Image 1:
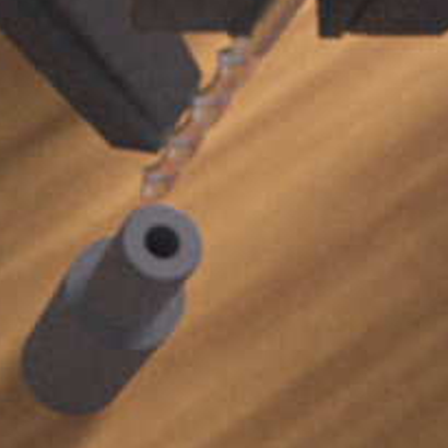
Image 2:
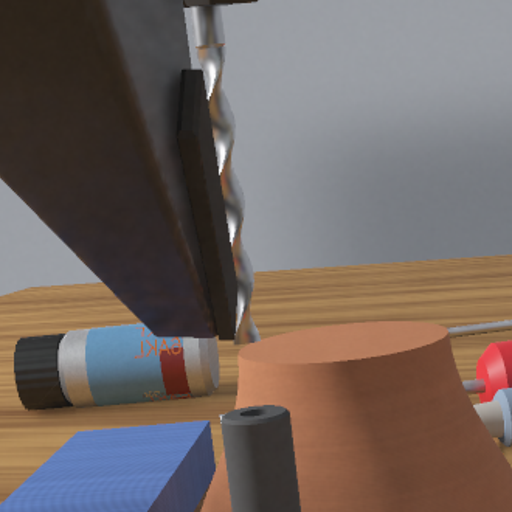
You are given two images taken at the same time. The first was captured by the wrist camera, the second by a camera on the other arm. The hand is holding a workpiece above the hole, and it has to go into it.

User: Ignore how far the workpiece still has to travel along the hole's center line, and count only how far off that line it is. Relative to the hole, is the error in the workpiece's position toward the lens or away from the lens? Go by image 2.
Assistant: Toward the lens
